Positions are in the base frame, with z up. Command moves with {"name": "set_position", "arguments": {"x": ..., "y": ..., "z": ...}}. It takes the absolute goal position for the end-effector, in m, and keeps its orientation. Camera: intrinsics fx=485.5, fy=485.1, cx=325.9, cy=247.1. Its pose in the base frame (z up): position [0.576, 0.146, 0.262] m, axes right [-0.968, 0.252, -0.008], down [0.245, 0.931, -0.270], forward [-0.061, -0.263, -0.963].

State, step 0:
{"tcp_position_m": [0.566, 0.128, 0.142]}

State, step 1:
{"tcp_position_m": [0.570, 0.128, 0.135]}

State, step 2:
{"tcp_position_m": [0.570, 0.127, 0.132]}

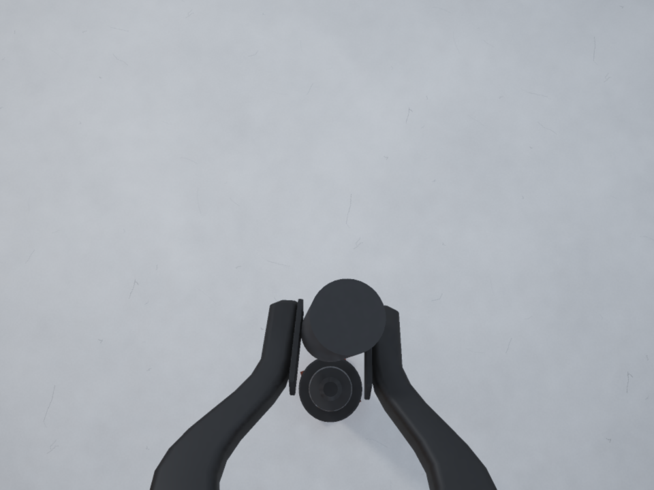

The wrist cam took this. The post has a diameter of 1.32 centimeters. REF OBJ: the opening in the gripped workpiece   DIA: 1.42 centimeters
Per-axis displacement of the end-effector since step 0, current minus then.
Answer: [0.004, -0.001, -0.010]
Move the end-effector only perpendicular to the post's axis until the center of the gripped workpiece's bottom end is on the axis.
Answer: {"name": "set_position", "arguments": {"x": 0.574, "y": 0.142, "z": 0.132}}
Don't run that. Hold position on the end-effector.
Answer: {"name": "set_position", "arguments": {"x": 0.570, "y": 0.127, "z": 0.132}}
